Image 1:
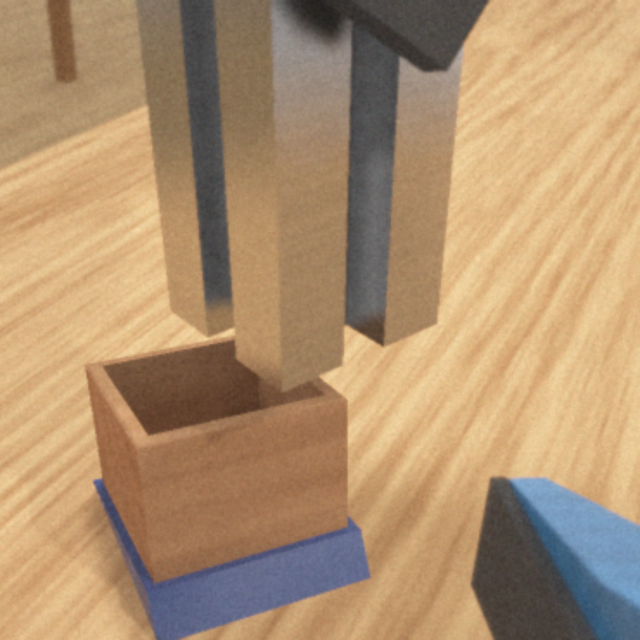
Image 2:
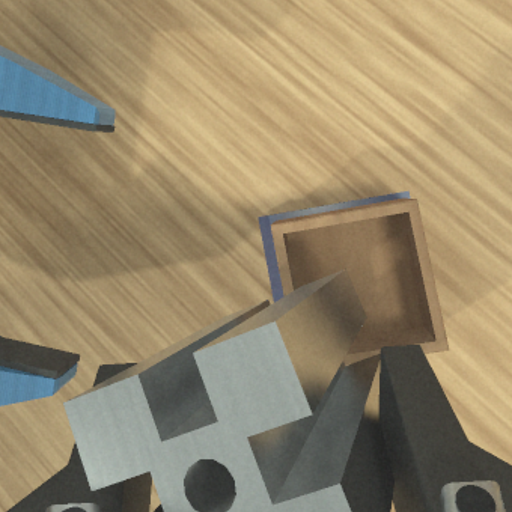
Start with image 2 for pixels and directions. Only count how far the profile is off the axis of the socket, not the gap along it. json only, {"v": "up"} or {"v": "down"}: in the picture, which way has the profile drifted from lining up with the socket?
{"v": "down"}

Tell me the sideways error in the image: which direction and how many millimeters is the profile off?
Left, 11.3 mm

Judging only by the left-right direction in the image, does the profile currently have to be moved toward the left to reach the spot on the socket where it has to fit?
No

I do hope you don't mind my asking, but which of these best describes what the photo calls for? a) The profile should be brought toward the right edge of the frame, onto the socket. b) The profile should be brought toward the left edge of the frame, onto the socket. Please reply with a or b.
a

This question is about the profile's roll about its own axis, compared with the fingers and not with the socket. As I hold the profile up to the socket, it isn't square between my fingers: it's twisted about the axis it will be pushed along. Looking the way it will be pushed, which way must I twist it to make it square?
Clockwise

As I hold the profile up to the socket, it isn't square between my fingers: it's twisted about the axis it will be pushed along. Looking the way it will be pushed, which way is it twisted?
Counterclockwise

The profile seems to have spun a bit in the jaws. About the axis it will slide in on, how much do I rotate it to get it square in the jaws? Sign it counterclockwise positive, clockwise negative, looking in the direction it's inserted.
-18°

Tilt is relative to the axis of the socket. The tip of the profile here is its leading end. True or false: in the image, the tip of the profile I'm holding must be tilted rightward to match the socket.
False

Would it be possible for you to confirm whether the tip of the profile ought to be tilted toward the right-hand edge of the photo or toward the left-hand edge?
It ought to be tilted toward the left-hand edge.

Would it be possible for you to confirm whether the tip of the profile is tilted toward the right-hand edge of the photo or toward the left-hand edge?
It is tilted toward the right-hand edge.

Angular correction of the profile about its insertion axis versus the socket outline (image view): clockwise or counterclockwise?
clockwise
